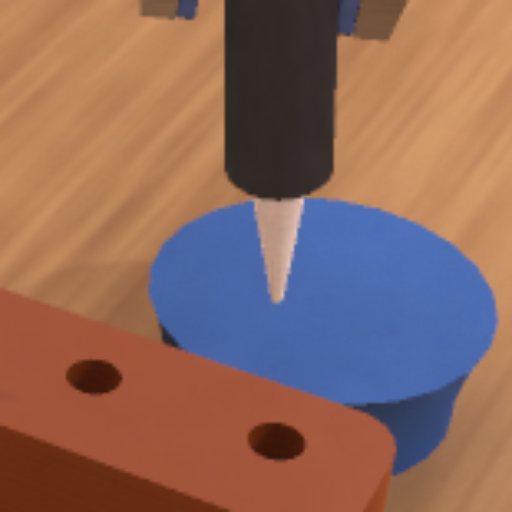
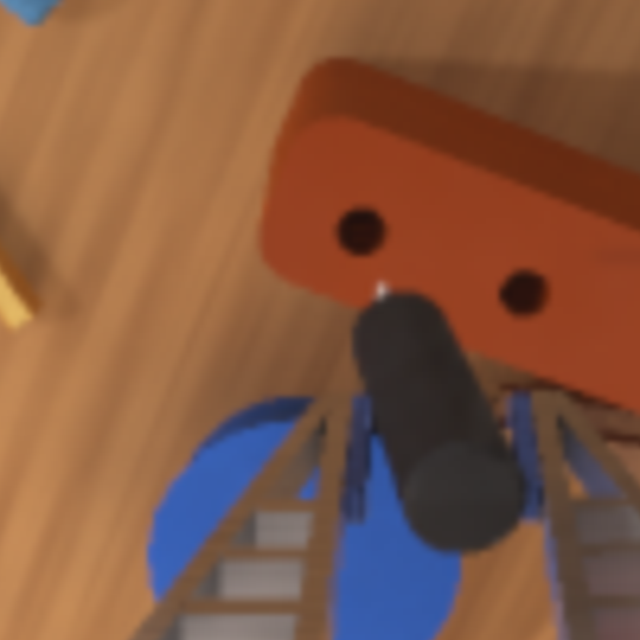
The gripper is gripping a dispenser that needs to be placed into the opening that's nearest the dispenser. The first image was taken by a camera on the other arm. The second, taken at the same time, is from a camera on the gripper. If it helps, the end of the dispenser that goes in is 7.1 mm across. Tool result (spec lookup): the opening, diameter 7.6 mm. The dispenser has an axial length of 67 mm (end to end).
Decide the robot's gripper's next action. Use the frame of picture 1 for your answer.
Swing the dispenser's tail end 6° right, pivoting on its tip. Move the dispenser 3 mm right and 1 mm to the near side. Then slide it straight in.

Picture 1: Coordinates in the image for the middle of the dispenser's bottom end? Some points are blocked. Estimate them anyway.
[277, 299]

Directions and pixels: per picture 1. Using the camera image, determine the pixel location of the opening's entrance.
[276, 441]

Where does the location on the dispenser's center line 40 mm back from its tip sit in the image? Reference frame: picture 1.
[281, 18]

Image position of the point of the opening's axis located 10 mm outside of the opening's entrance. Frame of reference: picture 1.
[285, 382]

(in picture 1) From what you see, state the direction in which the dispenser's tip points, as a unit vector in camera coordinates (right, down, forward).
[0.12, 0.79, 0.60]

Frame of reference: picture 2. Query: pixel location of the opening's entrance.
[361, 231]

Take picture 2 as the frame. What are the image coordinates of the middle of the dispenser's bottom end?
[381, 289]

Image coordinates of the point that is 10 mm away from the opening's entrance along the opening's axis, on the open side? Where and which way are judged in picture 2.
[362, 251]

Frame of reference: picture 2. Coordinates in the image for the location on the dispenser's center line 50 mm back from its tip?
[440, 436]

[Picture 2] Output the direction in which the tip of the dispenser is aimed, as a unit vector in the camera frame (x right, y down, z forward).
[-0.22, -0.36, 0.91]

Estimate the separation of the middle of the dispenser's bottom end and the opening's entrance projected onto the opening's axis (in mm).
22 mm

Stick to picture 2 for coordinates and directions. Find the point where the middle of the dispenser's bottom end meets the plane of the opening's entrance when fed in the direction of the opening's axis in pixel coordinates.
[378, 241]

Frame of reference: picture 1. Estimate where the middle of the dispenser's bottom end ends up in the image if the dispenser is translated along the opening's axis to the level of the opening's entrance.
[257, 431]

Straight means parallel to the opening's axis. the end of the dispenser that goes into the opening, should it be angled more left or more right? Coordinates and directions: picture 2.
right

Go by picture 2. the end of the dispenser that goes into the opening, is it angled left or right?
left
